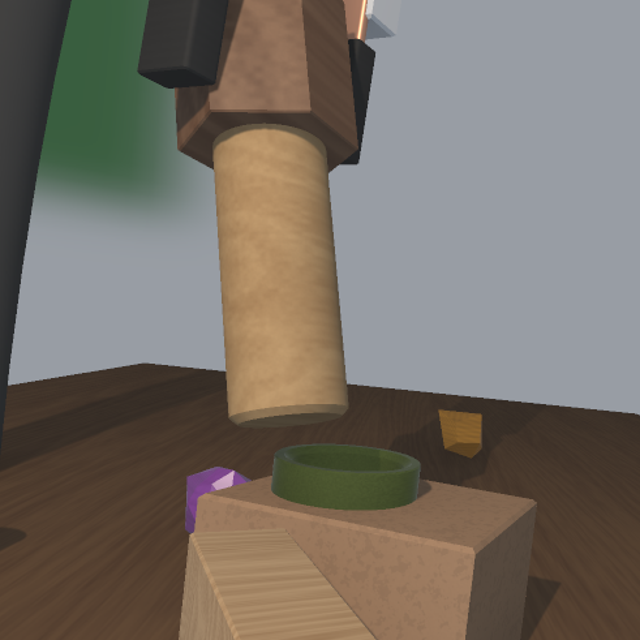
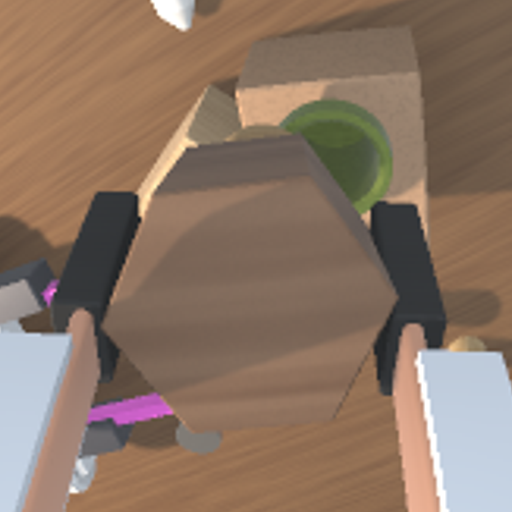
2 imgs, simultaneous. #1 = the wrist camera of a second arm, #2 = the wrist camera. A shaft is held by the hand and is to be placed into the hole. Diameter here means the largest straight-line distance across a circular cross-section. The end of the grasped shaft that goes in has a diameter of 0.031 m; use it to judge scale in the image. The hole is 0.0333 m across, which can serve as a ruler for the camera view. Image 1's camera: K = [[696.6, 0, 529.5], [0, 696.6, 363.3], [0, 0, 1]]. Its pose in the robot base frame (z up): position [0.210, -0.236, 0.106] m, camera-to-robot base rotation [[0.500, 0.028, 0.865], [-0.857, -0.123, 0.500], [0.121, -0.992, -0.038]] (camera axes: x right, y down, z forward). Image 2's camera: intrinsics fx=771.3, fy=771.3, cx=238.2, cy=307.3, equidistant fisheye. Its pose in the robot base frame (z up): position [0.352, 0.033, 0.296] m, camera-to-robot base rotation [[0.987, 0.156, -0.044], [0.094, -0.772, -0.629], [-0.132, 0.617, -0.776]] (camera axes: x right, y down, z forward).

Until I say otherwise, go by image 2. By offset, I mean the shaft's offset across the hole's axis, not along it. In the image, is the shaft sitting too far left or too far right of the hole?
Left
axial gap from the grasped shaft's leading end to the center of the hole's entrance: 11.8 mm
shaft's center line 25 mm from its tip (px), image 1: (284, 331)
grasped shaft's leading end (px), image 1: (290, 420)
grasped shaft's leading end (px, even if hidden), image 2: (262, 170)
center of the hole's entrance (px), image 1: (349, 457)
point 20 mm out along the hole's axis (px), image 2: (328, 198)
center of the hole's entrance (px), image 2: (330, 168)
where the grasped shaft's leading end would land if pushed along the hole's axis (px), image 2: (265, 154)
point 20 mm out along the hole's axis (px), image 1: (357, 391)

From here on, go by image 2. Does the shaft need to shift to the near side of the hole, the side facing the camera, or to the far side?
far

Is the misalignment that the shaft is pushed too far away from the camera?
No
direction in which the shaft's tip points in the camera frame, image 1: [0.13, 0.98, -0.16]
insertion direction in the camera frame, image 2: [0.13, -0.62, 0.78]

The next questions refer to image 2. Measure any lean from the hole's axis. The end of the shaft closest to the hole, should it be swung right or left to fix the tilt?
It should be swung right.

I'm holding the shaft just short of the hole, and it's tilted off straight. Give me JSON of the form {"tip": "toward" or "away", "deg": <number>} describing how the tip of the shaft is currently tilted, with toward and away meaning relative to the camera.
{"tip": "away", "deg": 18}

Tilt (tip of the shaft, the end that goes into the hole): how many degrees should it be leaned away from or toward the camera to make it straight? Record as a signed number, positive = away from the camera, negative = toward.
-18°
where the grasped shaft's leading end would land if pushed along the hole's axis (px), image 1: (286, 463)
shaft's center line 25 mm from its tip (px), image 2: (260, 185)

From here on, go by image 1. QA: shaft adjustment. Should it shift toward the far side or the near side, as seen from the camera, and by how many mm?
Far side, 14.2 mm

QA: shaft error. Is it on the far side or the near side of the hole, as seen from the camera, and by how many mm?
Near side, 14.2 mm
